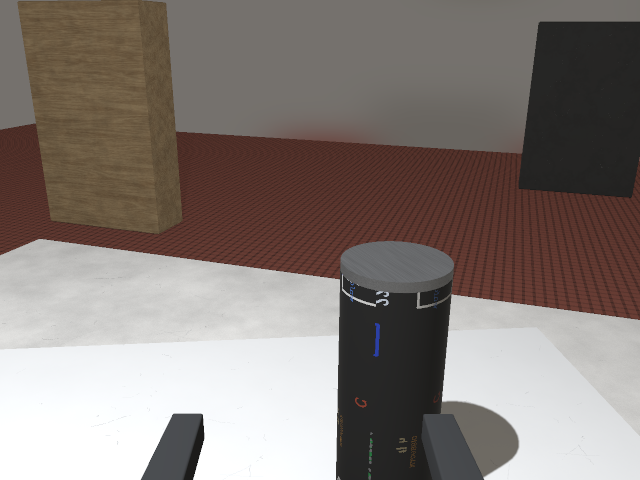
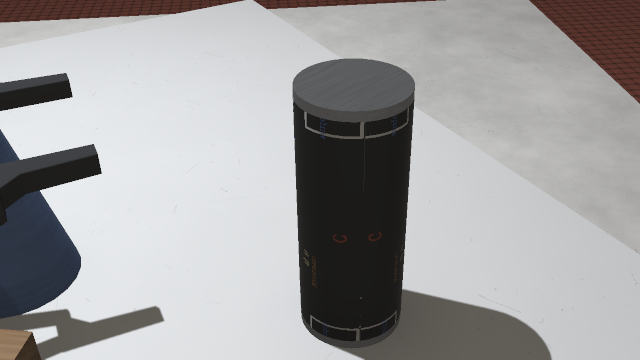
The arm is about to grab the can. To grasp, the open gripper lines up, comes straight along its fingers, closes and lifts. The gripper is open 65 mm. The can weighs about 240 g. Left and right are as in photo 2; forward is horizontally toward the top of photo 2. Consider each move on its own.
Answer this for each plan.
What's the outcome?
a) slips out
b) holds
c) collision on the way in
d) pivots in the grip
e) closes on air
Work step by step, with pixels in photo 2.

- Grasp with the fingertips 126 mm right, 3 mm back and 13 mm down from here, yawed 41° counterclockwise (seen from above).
Open fingertips: (307, 129) and (448, 158)
Their height above the table: 111 mm
Way in: a finger hits the can at (297, 131).
Answer: c

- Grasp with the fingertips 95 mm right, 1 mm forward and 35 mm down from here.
Open fingertips: (279, 150) and (336, 221)
Their height above the table: 89 mm
Way in: clear.
The fingers overlap it by 3 mm from their tips.
They meet a corner or a slope.
That's too steep for friction to hold.
Answer: a

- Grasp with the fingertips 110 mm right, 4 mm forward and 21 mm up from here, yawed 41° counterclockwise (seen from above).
Open fingertips: (270, 55) and (414, 80)
Their height above the table: 145 mm
Way in: clear.
Between the pads: nothing. They close 6 mm to the side of it.
Answer: e
